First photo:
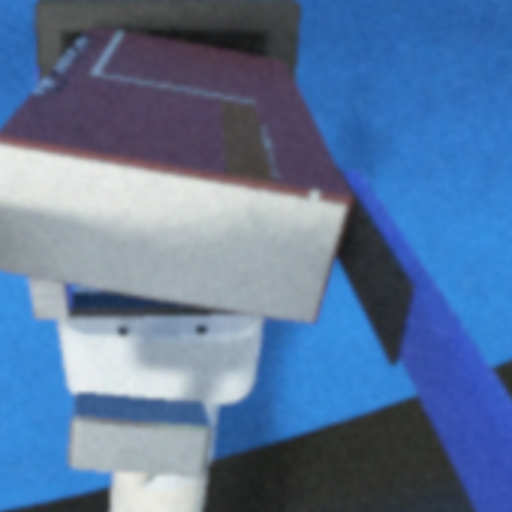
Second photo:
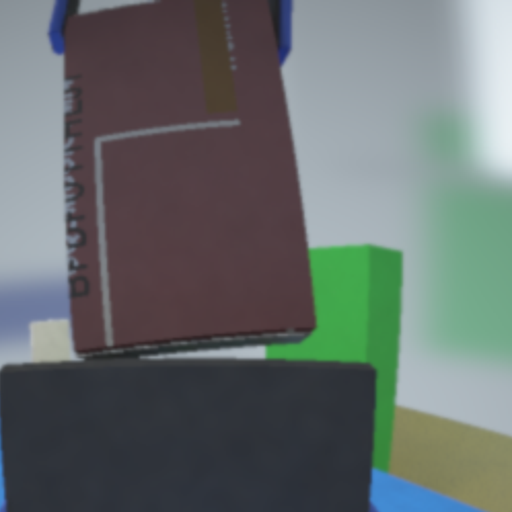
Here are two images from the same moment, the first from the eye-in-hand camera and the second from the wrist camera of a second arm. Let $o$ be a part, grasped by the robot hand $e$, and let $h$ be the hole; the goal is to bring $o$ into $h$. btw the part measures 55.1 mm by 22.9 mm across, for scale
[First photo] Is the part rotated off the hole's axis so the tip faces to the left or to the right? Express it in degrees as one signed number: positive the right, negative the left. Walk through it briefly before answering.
Tip at (181, 81)
50 mm back along its center line: (174, 134)
If it were straight, that would be at (192, 149)
The difference has a component of 16.0 px to the left
At about 4.54 px/mm, that's 16.0 / 4.54 = 3.5 mm
Its tail end leans asin(3.5 / 50) = 4° that way, so its tip points to the right
So: 4
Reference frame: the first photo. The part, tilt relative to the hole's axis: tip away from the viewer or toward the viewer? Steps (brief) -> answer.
If it were straight, the part would be seen about 18° from end-on
It's seen about 13° from end-on
Its tail end leans 18 - 13 = 5° toward the viewer, so its tip points away from the viewer
So: away
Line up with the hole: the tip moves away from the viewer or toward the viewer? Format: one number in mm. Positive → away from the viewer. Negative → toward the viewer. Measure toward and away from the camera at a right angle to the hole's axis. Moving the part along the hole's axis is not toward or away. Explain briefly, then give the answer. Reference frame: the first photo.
The first photo: tip at (181, 81), hole at (166, 76)
The second photo: tip at (197, 347), hole at (180, 360)
Let g be the gap along the axis, d the offset away from the first photo's camera, and s the offset to the right in the first photo
s ≈ 4.0 mm
In the first photo it looks 1.9 mm out along the axis: 0.29 g + 0.96 d - 0.03 s = 1.9
In the second photo it looks 3.3 mm out along the axis: 1.0 g + 0.02 d = 3.3
Solving: g = 3.3 mm, d = 1.1 mm
So: -1.1
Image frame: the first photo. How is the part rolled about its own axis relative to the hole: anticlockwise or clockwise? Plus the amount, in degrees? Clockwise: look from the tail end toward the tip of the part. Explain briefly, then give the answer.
Across its tip, its midline runs from (87, 65) to (274, 98)
Matched to the hole, that would run from (86, 80) to (276, 83)
So it's rolled about 9° clockwise
So: clockwise, 9 degrees
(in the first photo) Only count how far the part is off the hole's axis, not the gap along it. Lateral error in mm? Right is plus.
4.0 mm
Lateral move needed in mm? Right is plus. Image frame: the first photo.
-4.0 mm
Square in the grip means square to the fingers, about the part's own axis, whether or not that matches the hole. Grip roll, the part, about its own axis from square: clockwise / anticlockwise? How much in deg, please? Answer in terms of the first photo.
clockwise, 10 degrees
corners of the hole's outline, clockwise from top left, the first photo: (64, 33), (268, 33), (263, 118), (67, 119)
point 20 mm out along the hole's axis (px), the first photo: (168, 98)
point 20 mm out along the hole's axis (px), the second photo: (180, 280)
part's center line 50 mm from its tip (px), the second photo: (180, 163)
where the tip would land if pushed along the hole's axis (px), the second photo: (197, 360)
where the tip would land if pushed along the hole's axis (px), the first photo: (180, 78)
